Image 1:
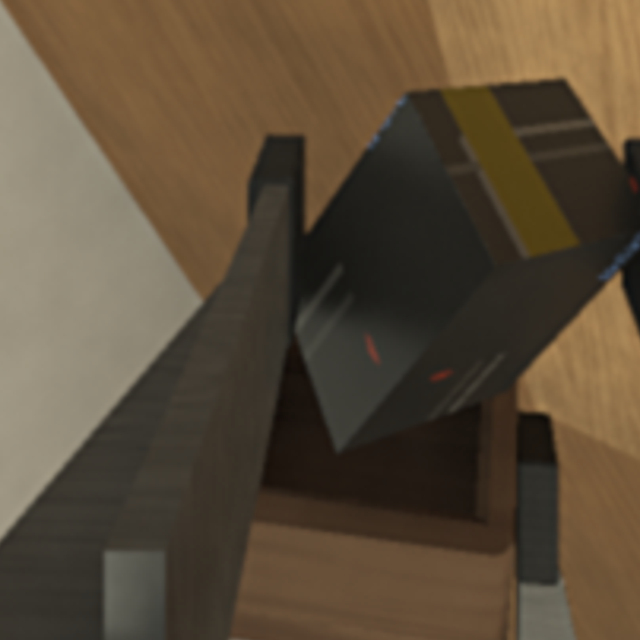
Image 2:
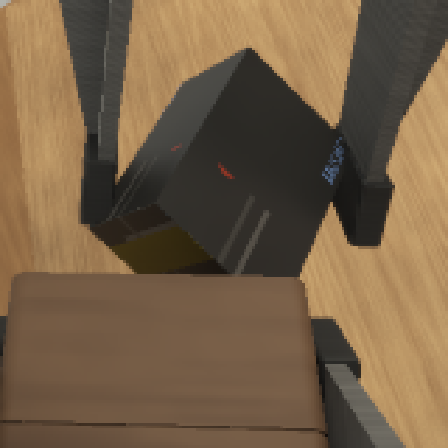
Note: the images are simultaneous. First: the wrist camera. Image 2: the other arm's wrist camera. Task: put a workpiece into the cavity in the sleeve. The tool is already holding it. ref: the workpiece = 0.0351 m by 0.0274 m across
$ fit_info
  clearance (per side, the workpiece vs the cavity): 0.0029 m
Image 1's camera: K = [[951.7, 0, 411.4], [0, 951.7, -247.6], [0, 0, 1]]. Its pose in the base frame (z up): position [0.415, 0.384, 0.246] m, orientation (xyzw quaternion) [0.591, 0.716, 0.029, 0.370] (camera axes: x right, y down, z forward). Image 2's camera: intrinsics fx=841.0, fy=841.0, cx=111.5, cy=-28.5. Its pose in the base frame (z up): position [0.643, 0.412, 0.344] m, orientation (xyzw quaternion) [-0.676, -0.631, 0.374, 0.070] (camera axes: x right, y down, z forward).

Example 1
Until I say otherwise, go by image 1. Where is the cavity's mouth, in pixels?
x=364, y=386
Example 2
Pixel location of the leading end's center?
x=392, y=335
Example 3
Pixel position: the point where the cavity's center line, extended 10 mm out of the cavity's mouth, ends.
x=364, y=347
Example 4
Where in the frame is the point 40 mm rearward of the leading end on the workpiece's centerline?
x=510, y=189
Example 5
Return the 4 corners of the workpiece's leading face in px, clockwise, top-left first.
x=276, y=276, x=434, y=242, x=505, y=392, x=337, y=453
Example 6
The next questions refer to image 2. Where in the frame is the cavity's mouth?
x=156, y=332
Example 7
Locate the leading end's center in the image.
x=178, y=272
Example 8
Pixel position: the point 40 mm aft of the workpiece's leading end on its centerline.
x=252, y=136
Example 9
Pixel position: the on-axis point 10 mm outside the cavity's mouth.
x=156, y=284
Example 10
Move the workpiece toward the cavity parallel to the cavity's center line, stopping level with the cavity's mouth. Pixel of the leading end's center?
x=180, y=334
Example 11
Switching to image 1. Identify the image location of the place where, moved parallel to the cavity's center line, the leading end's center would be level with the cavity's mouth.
x=392, y=386
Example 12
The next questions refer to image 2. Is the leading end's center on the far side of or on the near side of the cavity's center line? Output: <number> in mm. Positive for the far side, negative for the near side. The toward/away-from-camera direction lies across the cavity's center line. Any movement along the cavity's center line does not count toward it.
0.8
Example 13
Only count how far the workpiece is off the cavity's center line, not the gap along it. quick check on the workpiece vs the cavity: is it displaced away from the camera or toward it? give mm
away from the camera, 0.8 mm
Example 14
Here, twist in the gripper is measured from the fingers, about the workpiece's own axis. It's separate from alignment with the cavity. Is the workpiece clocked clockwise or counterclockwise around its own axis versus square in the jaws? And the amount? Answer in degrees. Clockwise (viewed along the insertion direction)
counterclockwise, 30 degrees
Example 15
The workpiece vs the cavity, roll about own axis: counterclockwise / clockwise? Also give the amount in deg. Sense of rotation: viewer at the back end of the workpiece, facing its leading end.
counterclockwise, 37 degrees
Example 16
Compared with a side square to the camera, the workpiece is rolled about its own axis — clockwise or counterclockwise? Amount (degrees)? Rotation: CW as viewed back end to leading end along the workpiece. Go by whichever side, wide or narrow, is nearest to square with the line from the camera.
counterclockwise, 25 degrees
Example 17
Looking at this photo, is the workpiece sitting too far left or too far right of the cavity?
It's sitting too far right.
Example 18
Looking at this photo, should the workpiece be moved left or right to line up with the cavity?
It should be moved left.
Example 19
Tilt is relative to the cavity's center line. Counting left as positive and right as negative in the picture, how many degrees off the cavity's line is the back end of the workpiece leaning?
-27°
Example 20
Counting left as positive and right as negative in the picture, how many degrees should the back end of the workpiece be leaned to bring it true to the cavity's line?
27°
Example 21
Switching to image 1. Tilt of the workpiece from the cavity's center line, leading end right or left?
left
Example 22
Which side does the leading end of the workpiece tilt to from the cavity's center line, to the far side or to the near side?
far side
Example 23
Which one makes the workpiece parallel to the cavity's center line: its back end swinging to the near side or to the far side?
far side
